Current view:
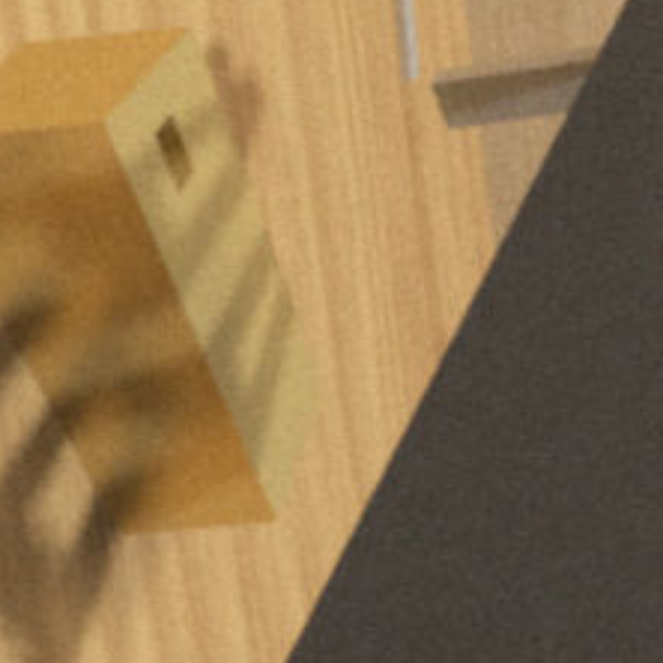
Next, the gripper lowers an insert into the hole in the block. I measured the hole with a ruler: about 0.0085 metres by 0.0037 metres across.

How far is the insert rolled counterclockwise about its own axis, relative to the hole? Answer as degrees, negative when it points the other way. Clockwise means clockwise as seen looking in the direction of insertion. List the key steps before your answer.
Across its tip, its midline runs from [431, 80] to [448, 120]
Matched to the hole, that would run from [432, 79] to [447, 121]
So it's rolled about 2° counterclockwise
=> 2
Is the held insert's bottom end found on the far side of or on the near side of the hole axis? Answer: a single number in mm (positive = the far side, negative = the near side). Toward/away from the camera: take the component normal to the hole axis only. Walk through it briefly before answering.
Tip at [440, 100], hole at [175, 153]
Gap along the axis ≈ 27.4 mm
Pushed straight in, it lands at [226, 121]
Its miss has a component of 50.8 px to the far side
Scale that way ≈ 4.72 px/mm
Offset = 50.8 / 4.72 = 10.8 mm
=> 10.8
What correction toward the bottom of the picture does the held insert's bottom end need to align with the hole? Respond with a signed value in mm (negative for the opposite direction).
3.1
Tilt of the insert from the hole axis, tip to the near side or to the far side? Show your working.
If it were straight, the insert would be seen about 74° from end-on
It's seen about 66° from end-on
Its back end leans 74 - 66 = 8° to the near side, so its tip points to the far side
=> Far side
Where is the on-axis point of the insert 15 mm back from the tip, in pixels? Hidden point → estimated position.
[553, 84]
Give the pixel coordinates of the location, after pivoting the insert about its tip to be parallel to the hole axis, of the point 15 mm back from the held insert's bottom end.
[557, 89]
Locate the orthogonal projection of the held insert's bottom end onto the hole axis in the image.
[414, 129]
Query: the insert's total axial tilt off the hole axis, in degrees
8°
